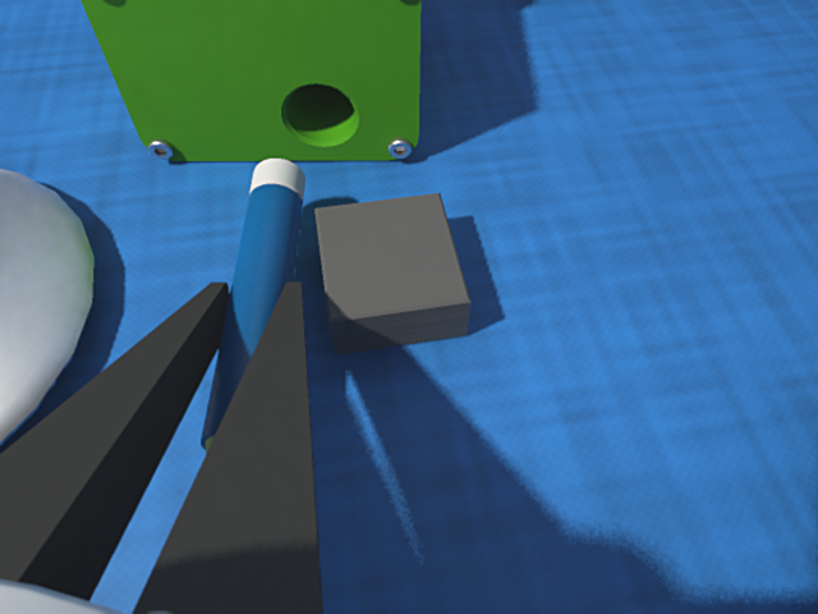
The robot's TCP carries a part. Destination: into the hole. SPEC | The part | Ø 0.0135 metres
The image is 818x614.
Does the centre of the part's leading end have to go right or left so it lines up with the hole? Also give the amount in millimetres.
Right, 8.5 mm

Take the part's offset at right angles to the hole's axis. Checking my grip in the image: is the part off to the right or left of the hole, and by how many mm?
Left, 8.5 mm

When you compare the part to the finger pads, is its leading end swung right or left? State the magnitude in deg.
0 degrees

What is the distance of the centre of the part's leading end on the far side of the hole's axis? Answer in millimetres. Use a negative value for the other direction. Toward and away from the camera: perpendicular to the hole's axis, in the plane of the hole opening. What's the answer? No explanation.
+2.2

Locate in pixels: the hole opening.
[320, 116]

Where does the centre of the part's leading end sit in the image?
[280, 175]

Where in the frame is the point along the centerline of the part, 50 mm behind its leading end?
[253, 335]

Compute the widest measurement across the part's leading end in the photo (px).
45 px

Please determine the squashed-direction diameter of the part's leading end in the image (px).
31 px

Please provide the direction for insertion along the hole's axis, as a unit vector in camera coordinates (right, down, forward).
[-0.01, -0.82, 0.58]

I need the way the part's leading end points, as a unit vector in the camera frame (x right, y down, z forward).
[0.00, -0.82, 0.58]

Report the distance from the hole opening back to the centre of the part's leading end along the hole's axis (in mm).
23.5 mm

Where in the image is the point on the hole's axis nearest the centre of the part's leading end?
[313, 174]

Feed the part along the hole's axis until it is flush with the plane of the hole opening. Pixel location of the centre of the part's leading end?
[289, 117]
